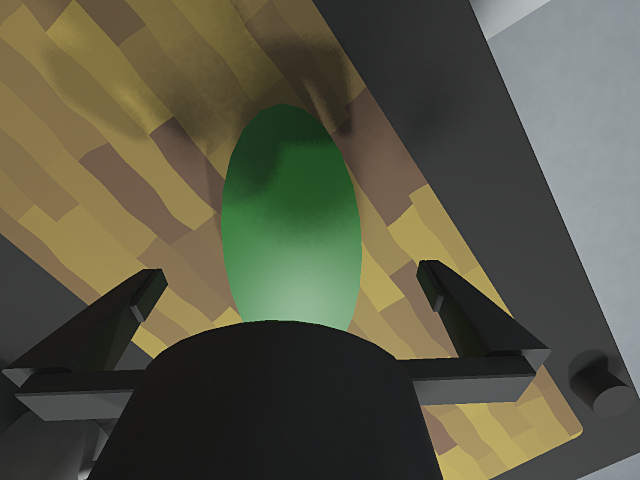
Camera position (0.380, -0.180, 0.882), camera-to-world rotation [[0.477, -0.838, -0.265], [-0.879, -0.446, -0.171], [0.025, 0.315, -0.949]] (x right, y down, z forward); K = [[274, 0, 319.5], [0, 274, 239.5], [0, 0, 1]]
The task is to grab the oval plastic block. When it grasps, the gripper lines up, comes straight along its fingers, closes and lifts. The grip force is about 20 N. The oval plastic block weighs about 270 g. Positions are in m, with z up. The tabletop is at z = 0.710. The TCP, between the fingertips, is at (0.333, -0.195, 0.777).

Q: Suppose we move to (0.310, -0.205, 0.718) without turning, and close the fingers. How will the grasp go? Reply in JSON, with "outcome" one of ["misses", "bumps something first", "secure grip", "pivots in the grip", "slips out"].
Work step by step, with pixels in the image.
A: Open fingertips: (215, 271) and (376, 266)
Their height above the table: 0.008 m
Way in: clear.
The fingers overlap it by 0.029 m from their tips.
Width at the pads: 0.071 m
Once gripped, the pads press on it head-on.
Weight: about 270 g
Center of mass: (295, 247)
The pads can hold that.
Answer: {"outcome": "secure grip"}
